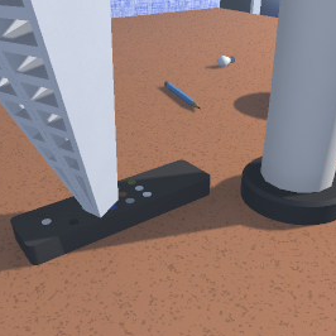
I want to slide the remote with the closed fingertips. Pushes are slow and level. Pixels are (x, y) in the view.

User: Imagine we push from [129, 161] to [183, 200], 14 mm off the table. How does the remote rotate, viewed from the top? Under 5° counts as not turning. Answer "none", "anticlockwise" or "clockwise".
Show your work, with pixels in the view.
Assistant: In the view, it goes mostly right.
The center of mass is at [118, 204]. Projected to the push's height, it's at [118, 199].
The push's line passes above the center of mass.
Pushing right, above the center of mass, turns it clockwise.
Answer: clockwise
